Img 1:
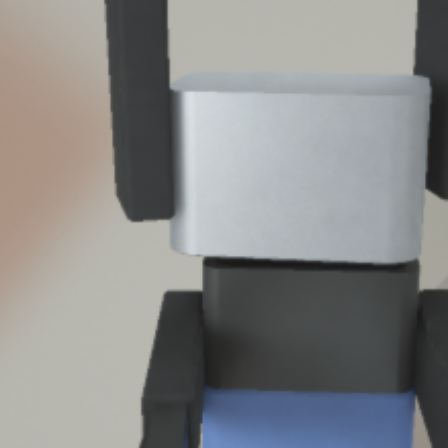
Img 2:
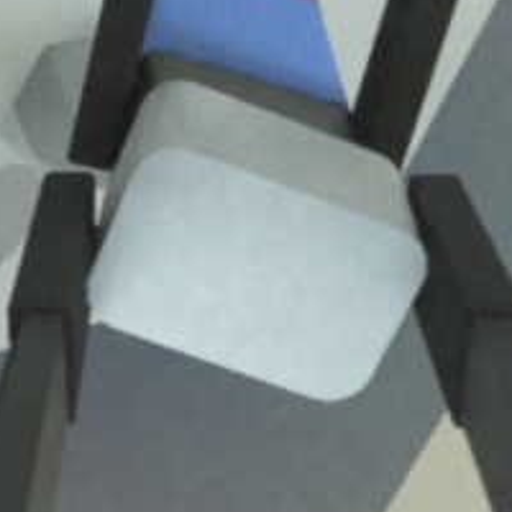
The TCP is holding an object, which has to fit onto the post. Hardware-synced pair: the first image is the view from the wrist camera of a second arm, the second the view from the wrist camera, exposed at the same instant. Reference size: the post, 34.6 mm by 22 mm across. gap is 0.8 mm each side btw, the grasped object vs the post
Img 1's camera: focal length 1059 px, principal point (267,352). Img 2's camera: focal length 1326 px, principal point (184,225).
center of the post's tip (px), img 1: (311,250)
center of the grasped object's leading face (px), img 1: (298,237)
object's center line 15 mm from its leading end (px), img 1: (300,146)
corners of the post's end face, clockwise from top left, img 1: (214,230), (412,234), (422,273), (199,268)
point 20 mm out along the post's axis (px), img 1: (314,129)
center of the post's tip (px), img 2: (233,193)
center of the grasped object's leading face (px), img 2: (250,198)
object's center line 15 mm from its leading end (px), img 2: (253,245)
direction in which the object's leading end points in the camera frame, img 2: [0.02, -0.43, 0.90]
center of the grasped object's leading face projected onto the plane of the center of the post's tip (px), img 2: (249,192)
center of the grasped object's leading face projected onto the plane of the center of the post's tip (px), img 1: (298,252)

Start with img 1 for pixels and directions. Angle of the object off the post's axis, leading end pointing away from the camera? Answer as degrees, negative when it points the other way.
-1

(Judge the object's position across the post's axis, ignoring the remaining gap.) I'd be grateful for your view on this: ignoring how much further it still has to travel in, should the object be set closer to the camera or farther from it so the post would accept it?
farther

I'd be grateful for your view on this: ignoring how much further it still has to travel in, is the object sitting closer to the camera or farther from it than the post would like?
closer

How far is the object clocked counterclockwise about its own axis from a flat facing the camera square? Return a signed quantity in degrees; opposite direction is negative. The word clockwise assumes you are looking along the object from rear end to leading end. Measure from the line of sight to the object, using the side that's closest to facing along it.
-5

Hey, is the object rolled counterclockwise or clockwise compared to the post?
clockwise

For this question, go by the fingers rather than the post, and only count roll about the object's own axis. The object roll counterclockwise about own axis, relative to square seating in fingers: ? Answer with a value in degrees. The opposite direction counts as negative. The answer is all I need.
-22
